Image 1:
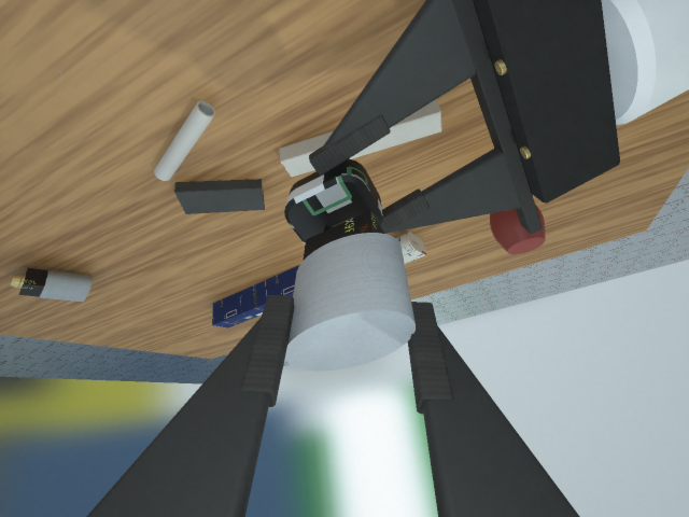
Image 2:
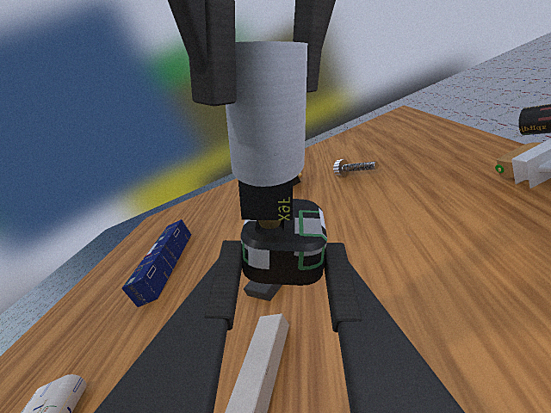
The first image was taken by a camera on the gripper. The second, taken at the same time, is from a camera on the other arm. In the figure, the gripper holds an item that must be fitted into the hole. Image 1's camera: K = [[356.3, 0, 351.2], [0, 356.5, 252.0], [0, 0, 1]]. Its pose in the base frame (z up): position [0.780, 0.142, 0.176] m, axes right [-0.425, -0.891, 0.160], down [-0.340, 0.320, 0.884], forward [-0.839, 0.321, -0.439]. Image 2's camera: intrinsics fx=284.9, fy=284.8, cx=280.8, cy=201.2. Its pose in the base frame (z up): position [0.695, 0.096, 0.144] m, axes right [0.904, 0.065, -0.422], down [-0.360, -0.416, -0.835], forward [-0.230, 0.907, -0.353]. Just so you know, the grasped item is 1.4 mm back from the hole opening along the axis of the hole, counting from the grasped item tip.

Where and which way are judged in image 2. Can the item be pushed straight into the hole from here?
No. Tilt the item's rear end 2 degrees to the right, pivoting on its tip. Then slide it straight in.
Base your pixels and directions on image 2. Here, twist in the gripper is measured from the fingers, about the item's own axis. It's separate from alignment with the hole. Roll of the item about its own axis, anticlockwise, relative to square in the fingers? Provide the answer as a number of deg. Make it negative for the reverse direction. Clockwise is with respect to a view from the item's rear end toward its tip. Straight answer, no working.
31
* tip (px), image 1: (347, 227)
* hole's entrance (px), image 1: (346, 226)
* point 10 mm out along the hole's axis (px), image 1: (345, 241)
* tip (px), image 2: (270, 218)
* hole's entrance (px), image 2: (270, 221)
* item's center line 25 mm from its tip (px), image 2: (268, 150)
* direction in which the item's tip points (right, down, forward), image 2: [0.01, 0.89, 0.46]
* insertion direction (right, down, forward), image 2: [-0.03, 0.89, 0.46]
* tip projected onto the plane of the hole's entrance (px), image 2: (270, 221)
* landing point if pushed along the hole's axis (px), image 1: (347, 225)
